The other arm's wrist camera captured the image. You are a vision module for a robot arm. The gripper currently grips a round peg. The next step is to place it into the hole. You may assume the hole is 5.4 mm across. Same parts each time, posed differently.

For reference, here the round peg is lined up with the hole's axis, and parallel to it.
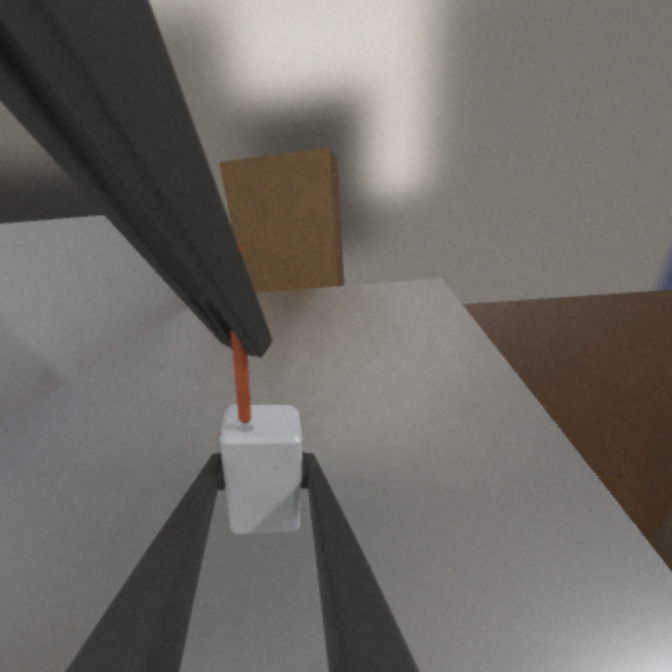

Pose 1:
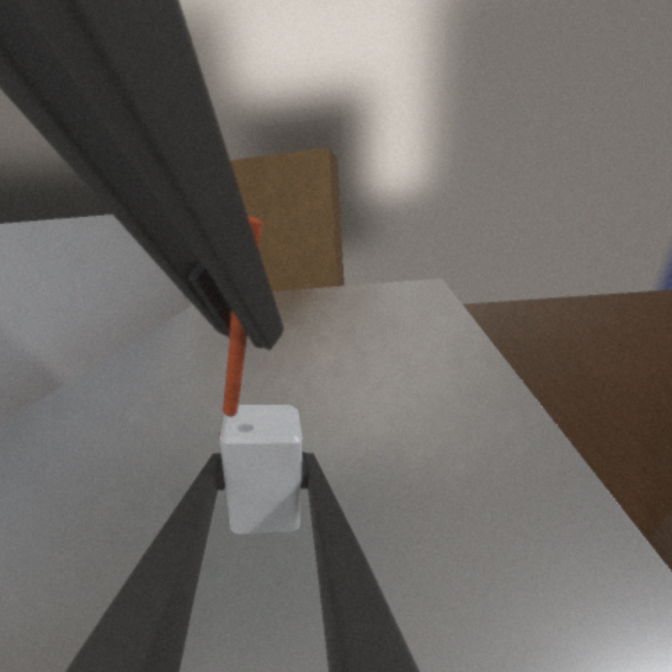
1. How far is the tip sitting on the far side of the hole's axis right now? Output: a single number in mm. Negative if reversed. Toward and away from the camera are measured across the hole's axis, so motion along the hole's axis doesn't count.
-10.0
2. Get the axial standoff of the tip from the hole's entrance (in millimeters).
9.5 mm

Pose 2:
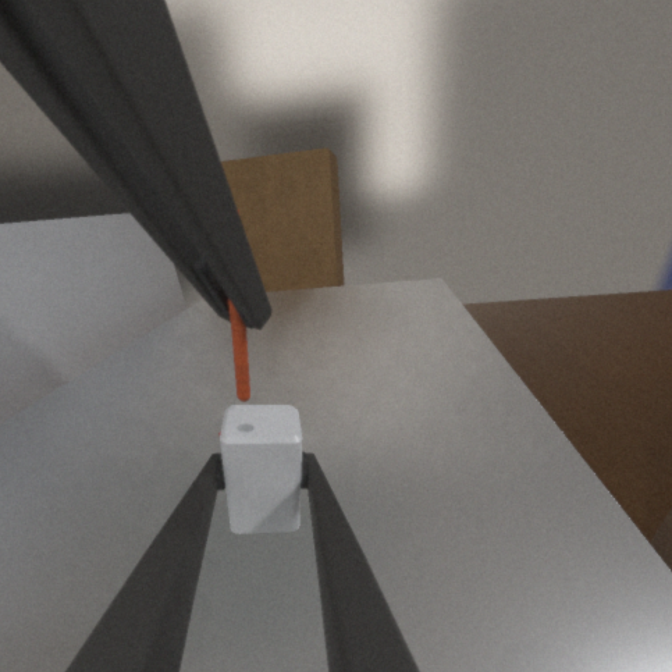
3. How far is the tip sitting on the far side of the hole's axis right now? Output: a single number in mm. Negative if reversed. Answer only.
0.2
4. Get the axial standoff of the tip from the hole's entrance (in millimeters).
9.0 mm

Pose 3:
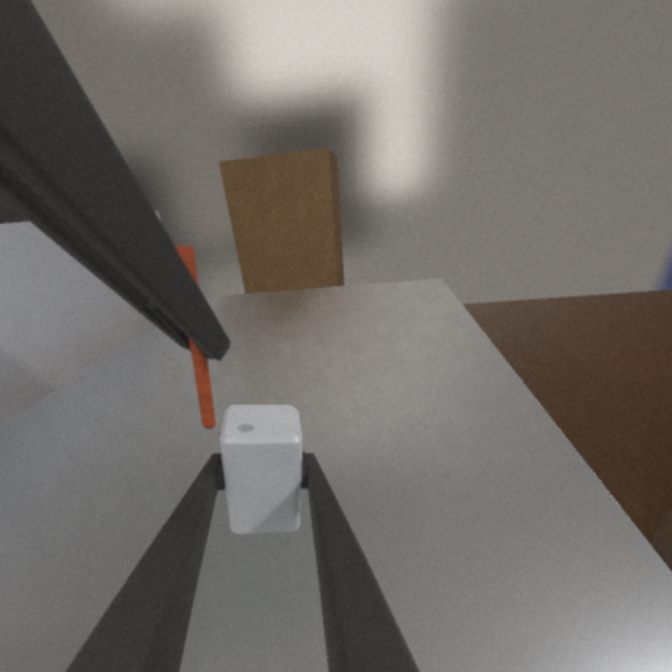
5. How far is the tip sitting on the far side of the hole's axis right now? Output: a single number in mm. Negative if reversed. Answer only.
-1.6
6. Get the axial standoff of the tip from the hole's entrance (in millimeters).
1.3 mm

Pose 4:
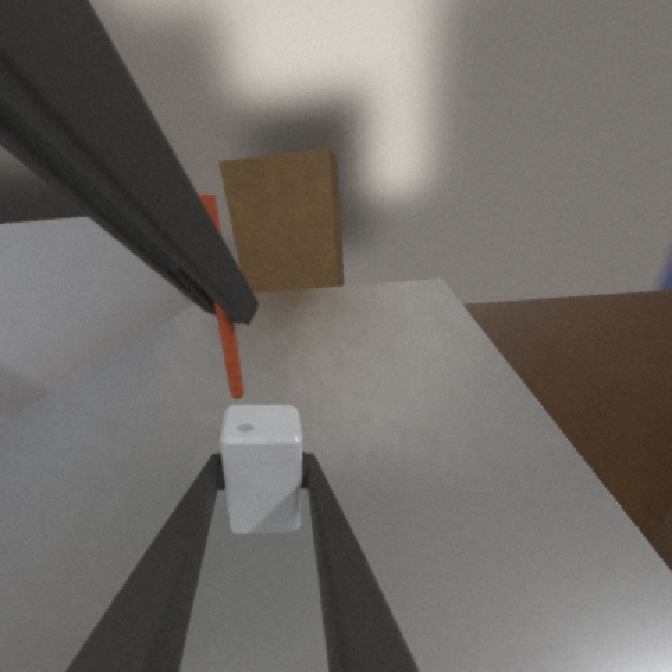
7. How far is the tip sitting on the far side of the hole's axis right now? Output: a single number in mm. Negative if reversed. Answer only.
-2.9
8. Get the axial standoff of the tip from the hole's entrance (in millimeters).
11.4 mm

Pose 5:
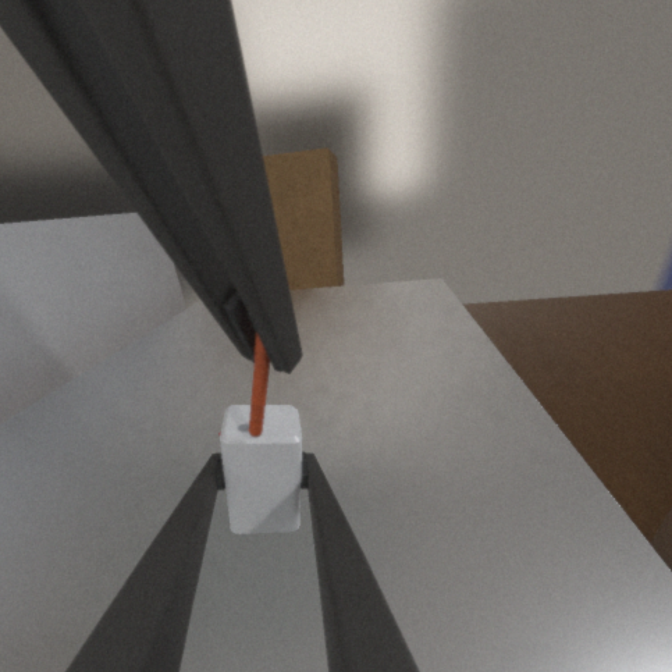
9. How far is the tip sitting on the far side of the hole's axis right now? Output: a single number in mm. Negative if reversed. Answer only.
-8.6
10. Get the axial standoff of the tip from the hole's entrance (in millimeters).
1.8 mm

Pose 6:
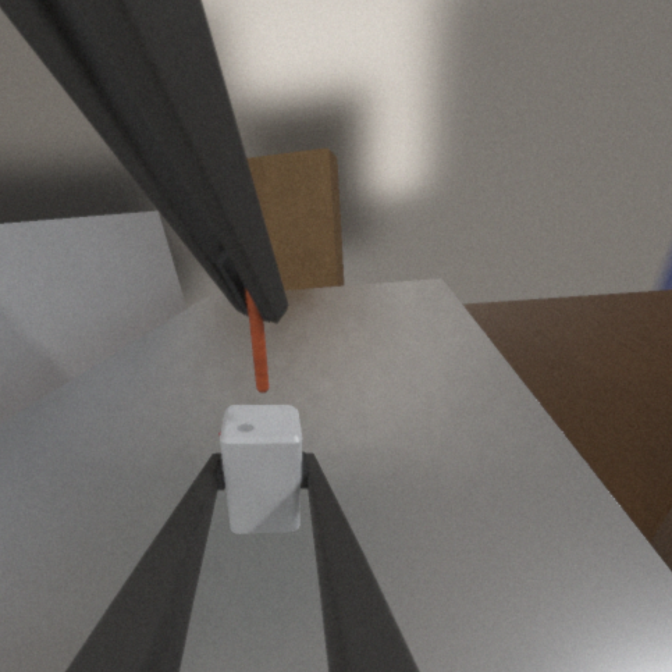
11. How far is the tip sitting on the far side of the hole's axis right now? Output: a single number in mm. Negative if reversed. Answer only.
5.6
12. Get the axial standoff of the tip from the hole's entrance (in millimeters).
9.4 mm
